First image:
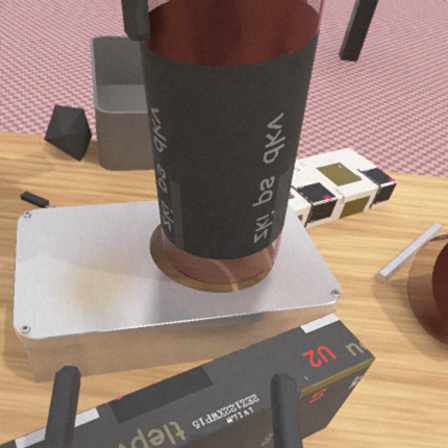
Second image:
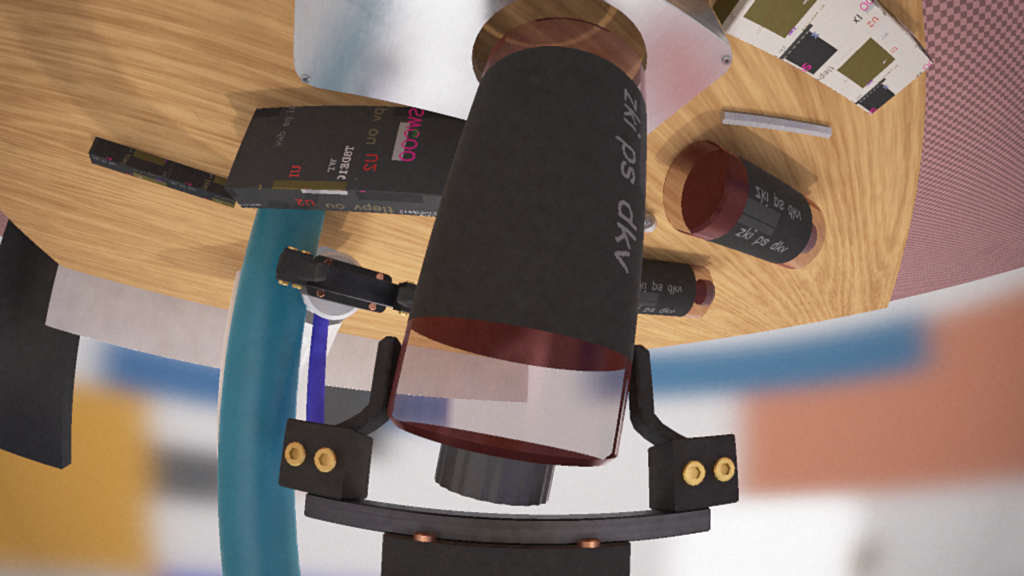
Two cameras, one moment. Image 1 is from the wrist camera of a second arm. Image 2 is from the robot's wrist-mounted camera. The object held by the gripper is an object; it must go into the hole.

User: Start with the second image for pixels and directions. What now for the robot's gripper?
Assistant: Swing the object's tail end 8.4 degrees right, pivoting on its leading end. Shift the object 3.5 mm closer to the camera. Then guide it straight in.
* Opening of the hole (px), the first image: (212, 247)
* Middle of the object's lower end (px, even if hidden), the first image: (220, 242)
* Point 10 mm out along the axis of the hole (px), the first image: (214, 231)
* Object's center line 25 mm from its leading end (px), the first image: (222, 203)
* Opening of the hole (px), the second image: (559, 64)
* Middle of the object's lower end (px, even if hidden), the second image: (566, 78)
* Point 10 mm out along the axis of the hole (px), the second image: (560, 82)
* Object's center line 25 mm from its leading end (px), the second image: (558, 127)
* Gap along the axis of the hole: 4.2 mm
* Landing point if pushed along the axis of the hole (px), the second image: (565, 71)
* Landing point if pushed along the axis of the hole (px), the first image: (219, 249)
